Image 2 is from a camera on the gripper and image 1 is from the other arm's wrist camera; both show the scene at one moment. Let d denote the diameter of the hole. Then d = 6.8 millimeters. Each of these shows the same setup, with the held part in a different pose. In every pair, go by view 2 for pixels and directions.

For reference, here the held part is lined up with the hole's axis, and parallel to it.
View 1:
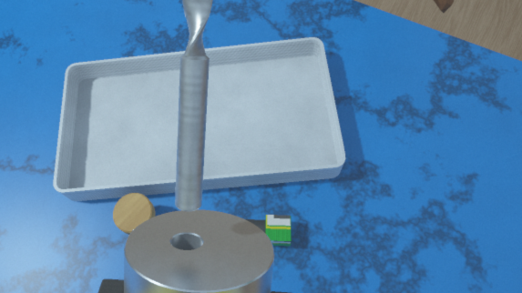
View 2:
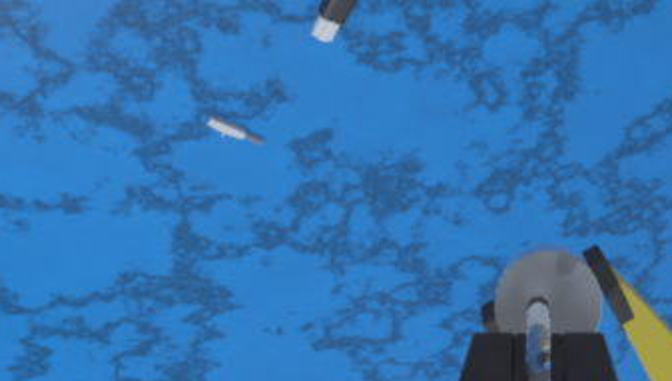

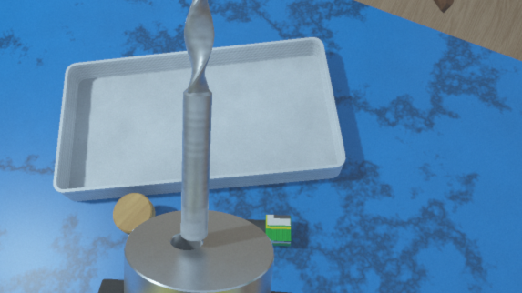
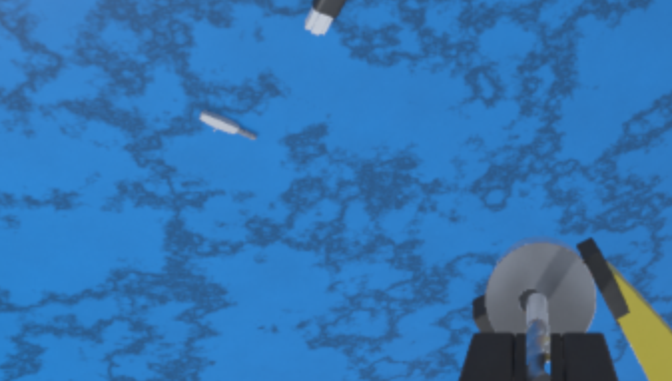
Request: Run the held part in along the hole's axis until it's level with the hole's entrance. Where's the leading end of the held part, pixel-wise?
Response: [537, 301]
